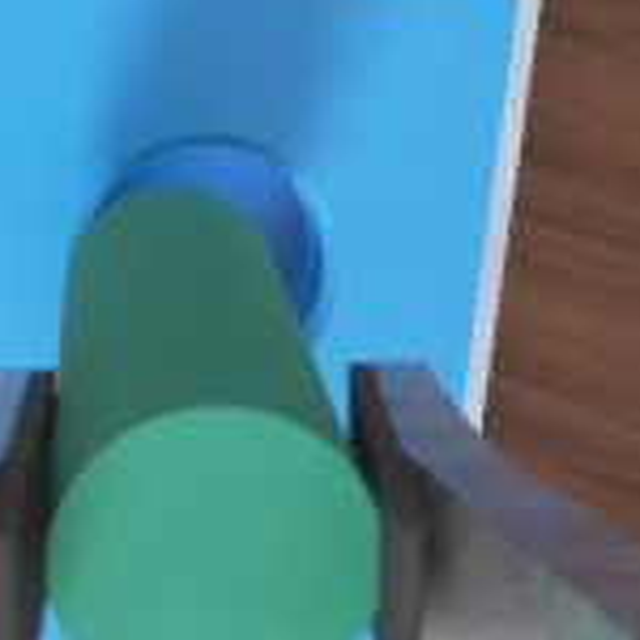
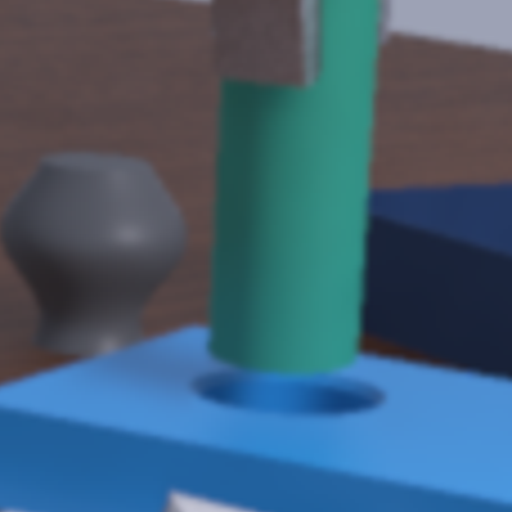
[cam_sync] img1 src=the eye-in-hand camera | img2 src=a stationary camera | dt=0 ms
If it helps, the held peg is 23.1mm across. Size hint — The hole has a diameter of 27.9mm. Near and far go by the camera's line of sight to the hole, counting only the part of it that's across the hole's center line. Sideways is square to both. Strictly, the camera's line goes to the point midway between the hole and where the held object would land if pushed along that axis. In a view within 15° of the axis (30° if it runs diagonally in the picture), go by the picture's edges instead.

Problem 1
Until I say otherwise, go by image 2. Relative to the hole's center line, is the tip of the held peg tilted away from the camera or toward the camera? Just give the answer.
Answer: away
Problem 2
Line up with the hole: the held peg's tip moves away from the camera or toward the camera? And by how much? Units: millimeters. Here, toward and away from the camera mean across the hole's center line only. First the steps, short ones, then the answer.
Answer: Image 2: tip at (282, 353), hole at (288, 391)
Image 1: tip at (170, 291), hole at (205, 270)
Let g be the gap along the axis, d the offset away from image 2's camera, and s the offset to the right in image 2
s ≈ -1.3 mm
In image 2 it looks 5.8 mm out along the axis: 0.97 g + 0.23 d = 5.8
In image 1 it looks -4.3 mm across the axis (right is positive): 1.0 d - 0.07 s = -4.3
Solving: g = 7.0 mm, d = -4.4 mm
=> away, 4.4 mm
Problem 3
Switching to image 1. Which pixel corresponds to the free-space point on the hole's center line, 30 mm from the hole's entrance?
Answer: (242, 346)
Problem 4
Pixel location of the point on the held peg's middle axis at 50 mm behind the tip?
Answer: (198, 459)
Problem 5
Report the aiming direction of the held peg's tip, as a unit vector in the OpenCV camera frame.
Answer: [-0.06, -0.24, 0.97]
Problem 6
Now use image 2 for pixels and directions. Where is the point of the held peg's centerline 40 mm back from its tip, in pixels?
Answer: (296, 97)
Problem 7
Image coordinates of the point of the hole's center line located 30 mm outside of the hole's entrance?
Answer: (299, 202)
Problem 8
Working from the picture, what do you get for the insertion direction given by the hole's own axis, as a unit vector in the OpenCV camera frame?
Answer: [-0.08, 0.96, 0.25]
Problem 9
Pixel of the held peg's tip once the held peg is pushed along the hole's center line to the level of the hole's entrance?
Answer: (279, 397)
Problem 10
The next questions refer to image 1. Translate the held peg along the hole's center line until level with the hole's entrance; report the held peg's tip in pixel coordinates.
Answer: (164, 275)
